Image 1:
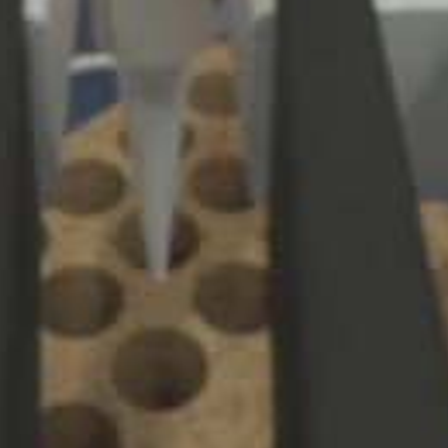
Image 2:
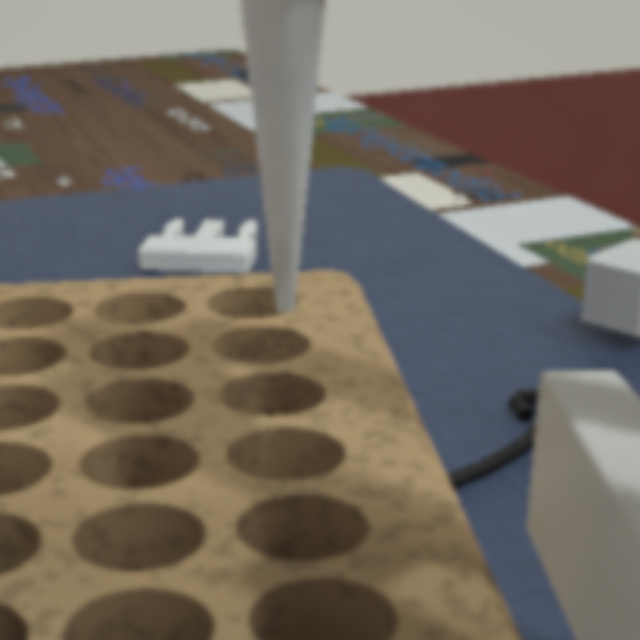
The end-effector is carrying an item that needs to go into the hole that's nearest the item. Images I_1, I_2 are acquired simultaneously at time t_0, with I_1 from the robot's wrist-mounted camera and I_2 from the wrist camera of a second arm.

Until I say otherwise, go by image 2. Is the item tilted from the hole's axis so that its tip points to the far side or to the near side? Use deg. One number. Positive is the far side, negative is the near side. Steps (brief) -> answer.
Tip at (285, 309)
30 mm back along its center line: (283, 51)
If it were straight, that would be at (283, 51)
The difference has a component of 0.0 px to the far side
At about 1.55 px/mm, that's 0.0 / 1.55 = 0.0 mm
Its top leans asin(0.0 / 30) = 0° that way
Answer: 0
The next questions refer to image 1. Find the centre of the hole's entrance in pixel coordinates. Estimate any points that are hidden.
(159, 367)
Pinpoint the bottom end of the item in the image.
(157, 275)
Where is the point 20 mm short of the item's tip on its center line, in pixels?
(155, 171)
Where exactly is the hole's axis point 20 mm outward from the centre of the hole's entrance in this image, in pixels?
(157, 273)
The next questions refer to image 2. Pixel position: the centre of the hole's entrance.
(286, 452)
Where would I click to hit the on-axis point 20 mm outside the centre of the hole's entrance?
(284, 306)
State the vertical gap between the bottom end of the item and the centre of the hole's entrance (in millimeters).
19.7
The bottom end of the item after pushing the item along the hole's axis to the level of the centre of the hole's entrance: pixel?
(286, 453)
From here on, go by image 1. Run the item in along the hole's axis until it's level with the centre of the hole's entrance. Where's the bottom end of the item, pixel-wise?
(159, 368)
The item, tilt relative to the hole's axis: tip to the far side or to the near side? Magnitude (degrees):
0°
